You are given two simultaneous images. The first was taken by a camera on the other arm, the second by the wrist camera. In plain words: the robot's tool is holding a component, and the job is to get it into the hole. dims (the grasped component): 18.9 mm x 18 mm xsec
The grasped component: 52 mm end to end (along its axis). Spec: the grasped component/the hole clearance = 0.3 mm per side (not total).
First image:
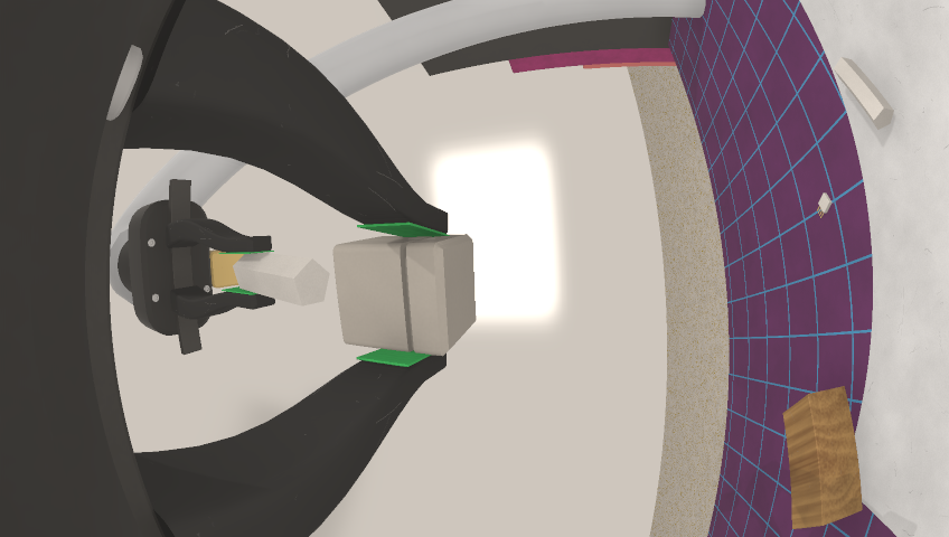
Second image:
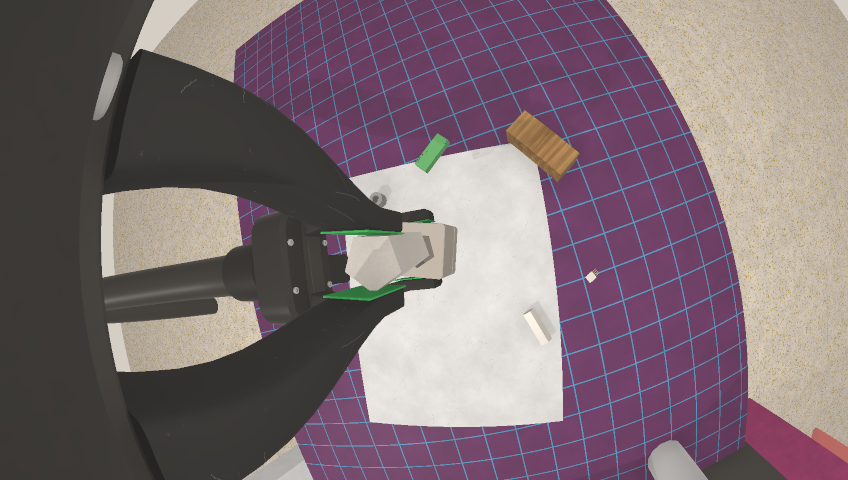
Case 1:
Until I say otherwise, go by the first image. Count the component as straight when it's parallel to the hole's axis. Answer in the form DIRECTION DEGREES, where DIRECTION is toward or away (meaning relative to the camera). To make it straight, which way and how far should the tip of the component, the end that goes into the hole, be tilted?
away 7
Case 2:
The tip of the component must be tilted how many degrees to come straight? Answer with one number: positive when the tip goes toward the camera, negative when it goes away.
-7°
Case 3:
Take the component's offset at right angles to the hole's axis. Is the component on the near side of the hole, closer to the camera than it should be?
No
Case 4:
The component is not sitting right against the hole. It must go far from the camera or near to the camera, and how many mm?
Near to the camera, by 6 mm.
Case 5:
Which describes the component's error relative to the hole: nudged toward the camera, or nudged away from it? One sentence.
It's nudged away from the camera.
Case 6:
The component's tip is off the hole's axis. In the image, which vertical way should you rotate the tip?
Up
